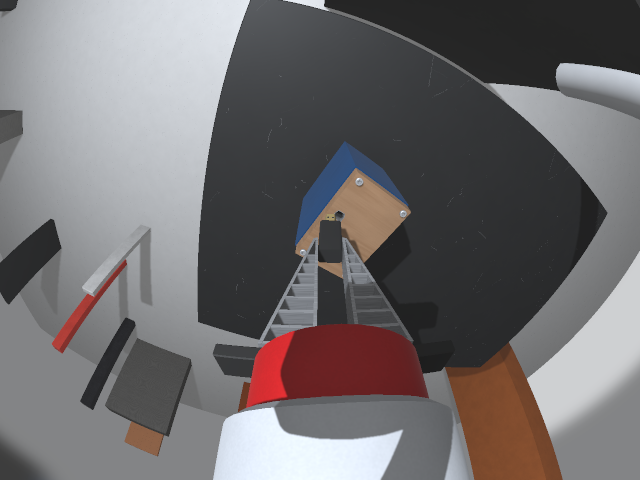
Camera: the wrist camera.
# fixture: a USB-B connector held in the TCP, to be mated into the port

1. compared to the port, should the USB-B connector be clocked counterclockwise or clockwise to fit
clockwise
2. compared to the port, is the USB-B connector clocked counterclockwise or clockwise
counterclockwise
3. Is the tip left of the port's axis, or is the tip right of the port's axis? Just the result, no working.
Left
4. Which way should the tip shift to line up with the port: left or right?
Right
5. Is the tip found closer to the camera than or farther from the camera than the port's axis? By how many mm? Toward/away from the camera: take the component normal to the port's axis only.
Closer, 11.7 mm
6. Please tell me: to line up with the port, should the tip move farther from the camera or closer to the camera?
Farther
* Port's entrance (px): (339, 215)
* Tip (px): (330, 218)
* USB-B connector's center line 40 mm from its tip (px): (330, 248)
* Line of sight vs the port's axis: 27°
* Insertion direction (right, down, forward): [0.01, -0.54, 0.84]
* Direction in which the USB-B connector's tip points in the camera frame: [0.04, -0.55, 0.84]
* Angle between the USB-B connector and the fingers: 2°
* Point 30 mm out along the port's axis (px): (341, 233)
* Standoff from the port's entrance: 25.2 mm
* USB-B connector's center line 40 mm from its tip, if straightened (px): (331, 248)
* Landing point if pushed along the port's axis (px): (329, 204)
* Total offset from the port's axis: 13.6 mm
